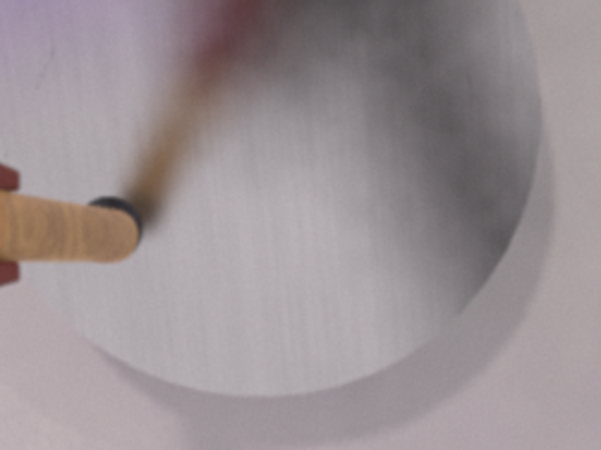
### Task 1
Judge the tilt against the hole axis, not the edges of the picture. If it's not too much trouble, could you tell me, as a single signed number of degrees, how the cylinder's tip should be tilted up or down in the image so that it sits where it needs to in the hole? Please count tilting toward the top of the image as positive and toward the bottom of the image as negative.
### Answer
+15°
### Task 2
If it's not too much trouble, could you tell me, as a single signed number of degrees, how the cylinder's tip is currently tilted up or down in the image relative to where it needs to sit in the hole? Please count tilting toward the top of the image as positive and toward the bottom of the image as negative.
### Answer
-15°
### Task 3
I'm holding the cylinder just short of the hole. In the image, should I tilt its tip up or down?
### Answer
Up
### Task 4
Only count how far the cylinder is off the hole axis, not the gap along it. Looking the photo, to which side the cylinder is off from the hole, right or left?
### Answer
Right
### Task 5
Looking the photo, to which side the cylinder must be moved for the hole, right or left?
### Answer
Left
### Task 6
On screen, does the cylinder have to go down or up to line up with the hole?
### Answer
Down
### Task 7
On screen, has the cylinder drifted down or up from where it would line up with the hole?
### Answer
Up
